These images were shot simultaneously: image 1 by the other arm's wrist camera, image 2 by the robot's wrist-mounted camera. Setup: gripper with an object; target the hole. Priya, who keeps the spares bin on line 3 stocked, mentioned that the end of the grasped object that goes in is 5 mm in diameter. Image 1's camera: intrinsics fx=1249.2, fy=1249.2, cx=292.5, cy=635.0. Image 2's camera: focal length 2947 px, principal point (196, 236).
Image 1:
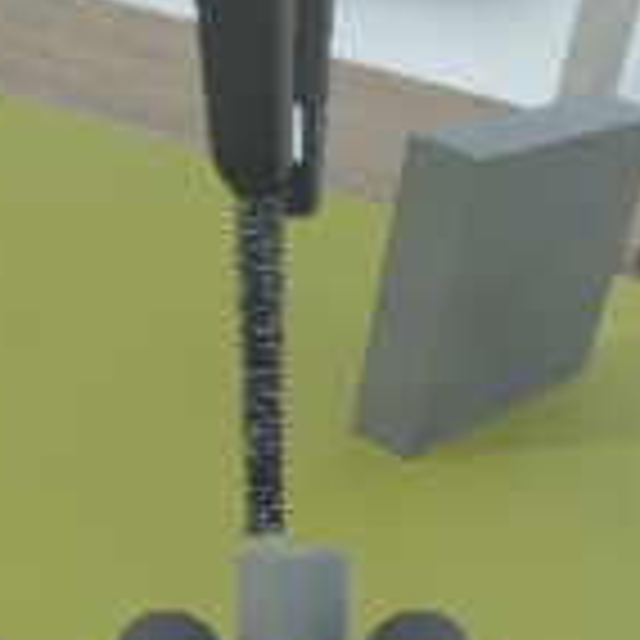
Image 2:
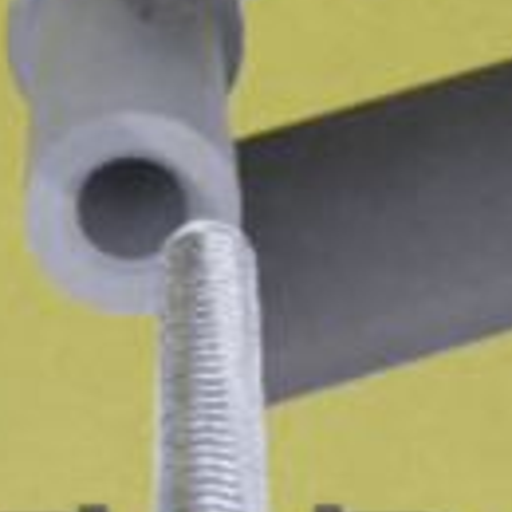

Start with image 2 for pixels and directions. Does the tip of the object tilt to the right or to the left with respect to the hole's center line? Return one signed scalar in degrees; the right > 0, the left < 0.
2

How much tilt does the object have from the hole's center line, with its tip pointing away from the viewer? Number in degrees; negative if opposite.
-1

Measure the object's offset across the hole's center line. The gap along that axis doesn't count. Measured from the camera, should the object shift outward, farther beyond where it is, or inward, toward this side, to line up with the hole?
Inward
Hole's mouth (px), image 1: (292, 552)
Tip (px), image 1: (264, 539)
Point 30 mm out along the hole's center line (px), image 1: (292, 232)
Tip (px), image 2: (207, 261)
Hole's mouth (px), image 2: (132, 214)
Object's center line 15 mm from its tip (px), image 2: (208, 401)
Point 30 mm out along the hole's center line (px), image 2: (143, 501)
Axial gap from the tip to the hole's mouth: 2 mm
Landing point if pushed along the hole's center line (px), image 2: (206, 248)
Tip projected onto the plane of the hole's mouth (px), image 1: (264, 556)
